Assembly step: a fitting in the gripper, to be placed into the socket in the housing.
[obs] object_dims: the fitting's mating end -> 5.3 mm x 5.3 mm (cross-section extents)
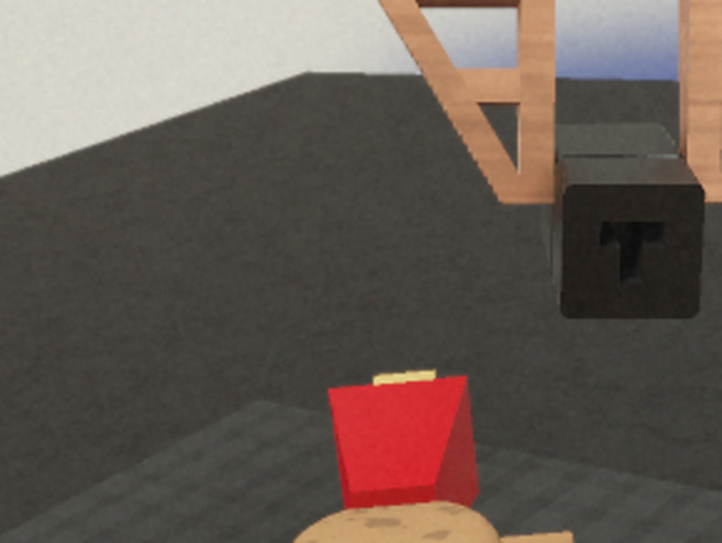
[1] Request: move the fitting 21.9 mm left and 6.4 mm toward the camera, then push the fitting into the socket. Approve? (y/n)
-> No. That move goes the wrong way. Turn the fitting 6° clockwise, as seen from its rear end. Move the fitting 21.9 mm right and 6.4 mm toward the camera. Then guide it straight in.

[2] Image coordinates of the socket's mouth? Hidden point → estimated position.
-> (632, 252)

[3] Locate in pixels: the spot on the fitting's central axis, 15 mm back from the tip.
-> (401, 469)

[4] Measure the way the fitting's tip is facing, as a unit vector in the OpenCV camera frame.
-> [0.04, -0.31, 0.95]

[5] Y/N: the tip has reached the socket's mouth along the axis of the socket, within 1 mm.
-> No

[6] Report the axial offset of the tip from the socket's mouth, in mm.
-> 10.7

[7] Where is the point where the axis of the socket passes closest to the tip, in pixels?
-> (646, 287)

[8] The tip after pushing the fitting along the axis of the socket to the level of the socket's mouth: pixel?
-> (408, 358)

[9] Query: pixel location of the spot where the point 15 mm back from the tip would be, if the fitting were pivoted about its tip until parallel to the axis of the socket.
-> (406, 469)
